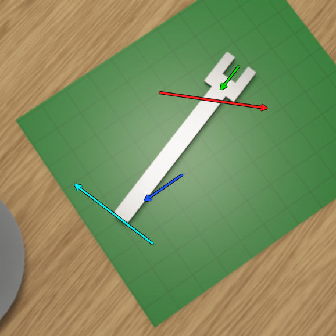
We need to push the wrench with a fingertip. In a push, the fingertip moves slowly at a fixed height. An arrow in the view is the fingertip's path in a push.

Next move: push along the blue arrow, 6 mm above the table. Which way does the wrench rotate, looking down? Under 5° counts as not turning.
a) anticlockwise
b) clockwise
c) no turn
c
